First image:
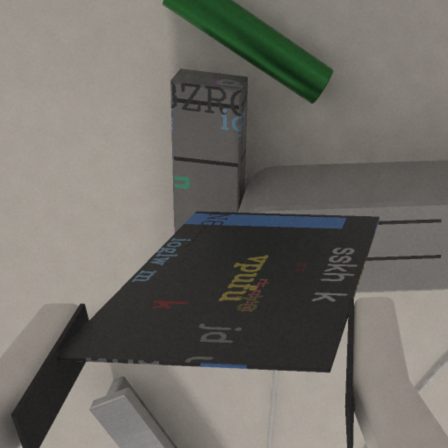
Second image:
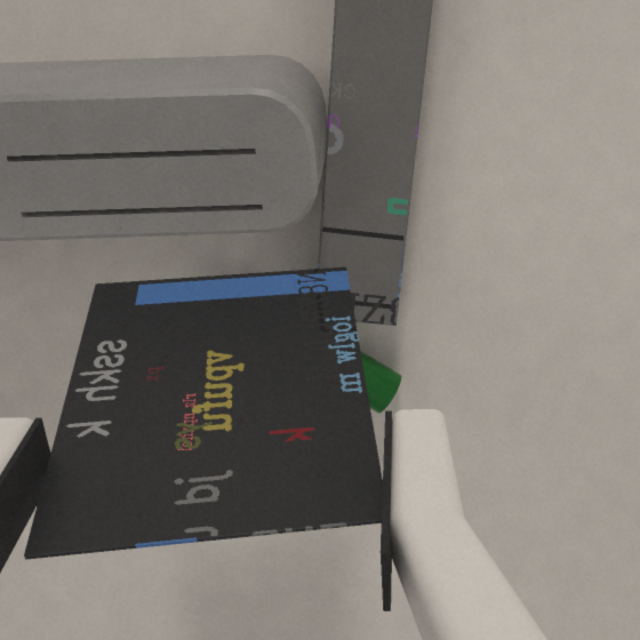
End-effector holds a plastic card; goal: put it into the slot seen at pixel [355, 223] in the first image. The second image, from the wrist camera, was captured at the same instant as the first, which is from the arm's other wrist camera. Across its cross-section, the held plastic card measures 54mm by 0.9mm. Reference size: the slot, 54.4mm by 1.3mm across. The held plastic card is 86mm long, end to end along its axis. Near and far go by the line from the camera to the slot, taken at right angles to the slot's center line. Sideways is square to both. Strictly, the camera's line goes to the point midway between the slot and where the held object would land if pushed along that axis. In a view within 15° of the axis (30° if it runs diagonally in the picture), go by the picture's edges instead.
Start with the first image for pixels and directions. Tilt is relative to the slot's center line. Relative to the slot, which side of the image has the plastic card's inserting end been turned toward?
Right

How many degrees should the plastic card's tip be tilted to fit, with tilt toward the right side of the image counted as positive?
-7.8°

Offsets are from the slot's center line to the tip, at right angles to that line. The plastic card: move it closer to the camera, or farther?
Farther

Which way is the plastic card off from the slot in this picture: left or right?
left

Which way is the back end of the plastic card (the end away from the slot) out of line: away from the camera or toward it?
Toward it
